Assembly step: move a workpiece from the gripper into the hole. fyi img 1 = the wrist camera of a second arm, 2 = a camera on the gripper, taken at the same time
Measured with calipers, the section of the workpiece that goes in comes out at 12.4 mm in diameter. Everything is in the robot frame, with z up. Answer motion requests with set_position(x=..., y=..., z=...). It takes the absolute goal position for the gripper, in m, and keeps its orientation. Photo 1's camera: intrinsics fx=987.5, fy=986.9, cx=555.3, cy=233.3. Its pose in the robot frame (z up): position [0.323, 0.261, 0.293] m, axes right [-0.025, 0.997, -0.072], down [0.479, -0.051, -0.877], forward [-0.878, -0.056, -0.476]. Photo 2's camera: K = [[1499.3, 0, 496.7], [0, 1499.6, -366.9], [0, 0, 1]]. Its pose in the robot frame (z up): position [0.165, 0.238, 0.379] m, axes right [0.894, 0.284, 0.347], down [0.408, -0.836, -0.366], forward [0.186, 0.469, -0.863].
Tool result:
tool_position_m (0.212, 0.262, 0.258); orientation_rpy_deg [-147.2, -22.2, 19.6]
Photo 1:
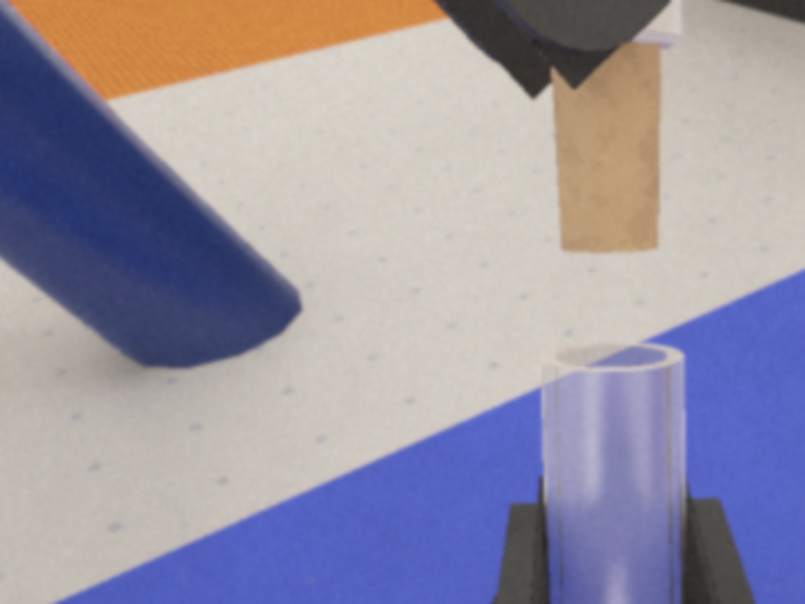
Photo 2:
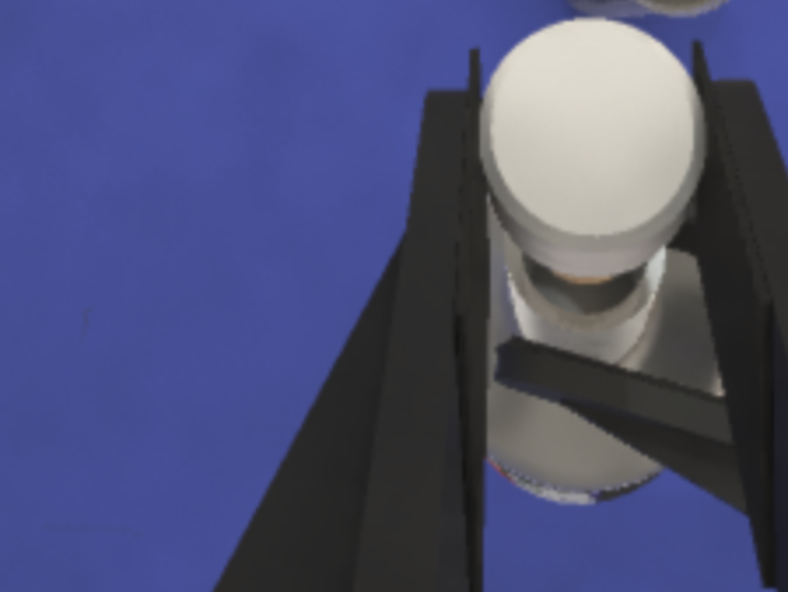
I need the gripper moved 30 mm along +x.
set_position(x=0.242, y=0.262, z=0.258)
